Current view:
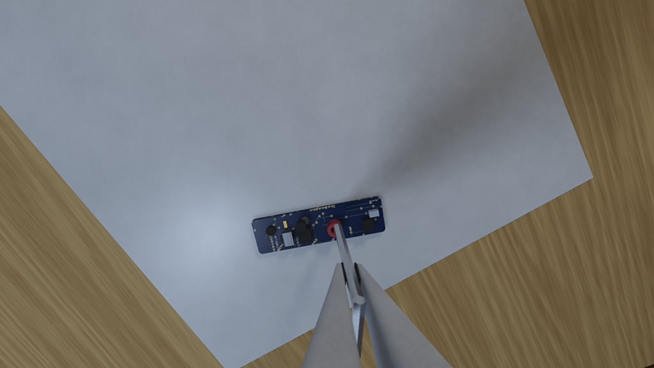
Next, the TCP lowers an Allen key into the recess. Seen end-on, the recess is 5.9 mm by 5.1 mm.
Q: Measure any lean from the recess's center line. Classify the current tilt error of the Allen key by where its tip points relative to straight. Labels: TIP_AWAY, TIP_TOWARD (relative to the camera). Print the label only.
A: TIP_TOWARD
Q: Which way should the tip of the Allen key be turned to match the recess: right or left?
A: Right
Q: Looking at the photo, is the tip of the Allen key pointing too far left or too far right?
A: It's pointing too far left.
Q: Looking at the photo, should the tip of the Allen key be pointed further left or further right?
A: It should be pointed further right.
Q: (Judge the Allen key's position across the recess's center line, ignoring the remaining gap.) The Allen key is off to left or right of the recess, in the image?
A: Right
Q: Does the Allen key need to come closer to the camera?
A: No.
